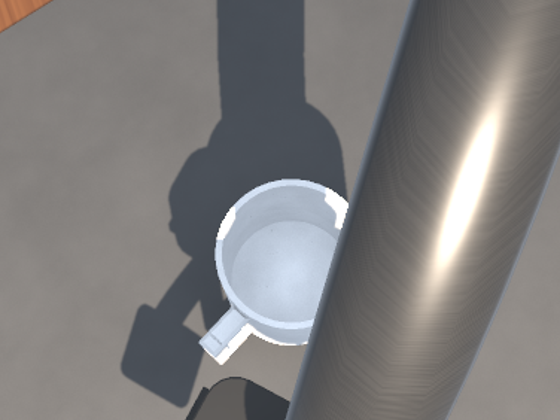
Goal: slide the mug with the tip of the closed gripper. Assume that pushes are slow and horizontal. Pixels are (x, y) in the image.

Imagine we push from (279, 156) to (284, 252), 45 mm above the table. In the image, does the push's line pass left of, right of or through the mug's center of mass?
Through it

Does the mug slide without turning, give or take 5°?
Yes
